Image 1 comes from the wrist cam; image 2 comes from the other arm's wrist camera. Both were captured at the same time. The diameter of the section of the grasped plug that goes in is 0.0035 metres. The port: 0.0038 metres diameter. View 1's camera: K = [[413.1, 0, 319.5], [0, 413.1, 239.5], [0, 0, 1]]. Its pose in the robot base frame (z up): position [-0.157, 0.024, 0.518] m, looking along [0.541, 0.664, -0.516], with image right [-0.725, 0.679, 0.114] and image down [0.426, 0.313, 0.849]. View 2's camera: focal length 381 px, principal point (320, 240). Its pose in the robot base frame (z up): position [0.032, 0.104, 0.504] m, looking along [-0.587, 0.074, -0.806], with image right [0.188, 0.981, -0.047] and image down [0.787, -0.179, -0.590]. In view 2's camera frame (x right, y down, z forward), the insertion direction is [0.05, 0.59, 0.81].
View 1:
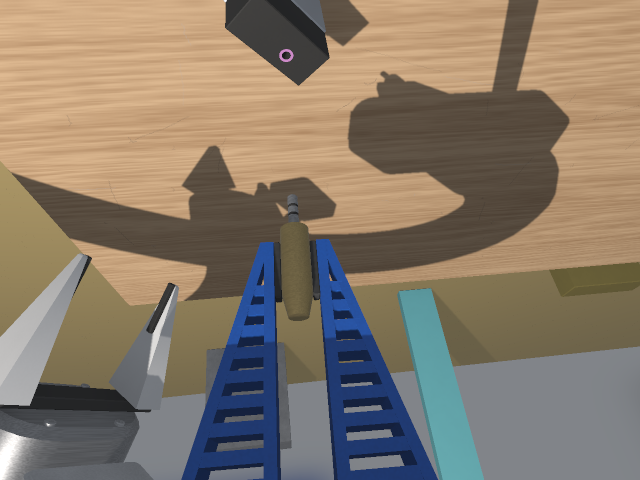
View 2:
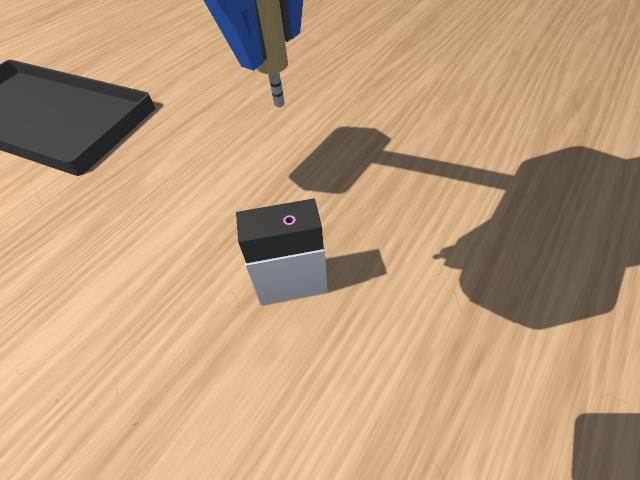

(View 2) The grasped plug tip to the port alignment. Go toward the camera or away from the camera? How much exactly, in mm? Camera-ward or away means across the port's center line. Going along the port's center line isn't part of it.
7.6 mm away
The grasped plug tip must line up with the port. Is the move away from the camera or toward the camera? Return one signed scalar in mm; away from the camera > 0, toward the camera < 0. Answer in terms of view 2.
7.6
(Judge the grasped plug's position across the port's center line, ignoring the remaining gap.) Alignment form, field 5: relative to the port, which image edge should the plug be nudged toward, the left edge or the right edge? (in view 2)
Left edge
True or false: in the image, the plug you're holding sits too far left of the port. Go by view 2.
False
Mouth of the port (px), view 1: (286, 55)
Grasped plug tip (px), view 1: (292, 196)
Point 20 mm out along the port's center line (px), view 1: (289, 86)
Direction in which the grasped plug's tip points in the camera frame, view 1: [-0.08, -0.85, 0.52]
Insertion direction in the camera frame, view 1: [-0.11, -0.85, 0.52]
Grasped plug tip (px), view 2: (279, 105)
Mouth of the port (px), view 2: (289, 220)
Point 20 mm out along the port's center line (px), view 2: (284, 191)
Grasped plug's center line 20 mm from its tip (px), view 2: (268, 45)
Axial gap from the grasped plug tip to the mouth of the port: 68.0 mm
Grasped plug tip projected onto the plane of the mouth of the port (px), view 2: (298, 231)
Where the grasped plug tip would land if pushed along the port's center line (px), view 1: (279, 72)
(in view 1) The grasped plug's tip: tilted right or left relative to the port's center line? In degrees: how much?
2.1 degrees right
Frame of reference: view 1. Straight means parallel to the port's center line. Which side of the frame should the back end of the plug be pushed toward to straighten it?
Right
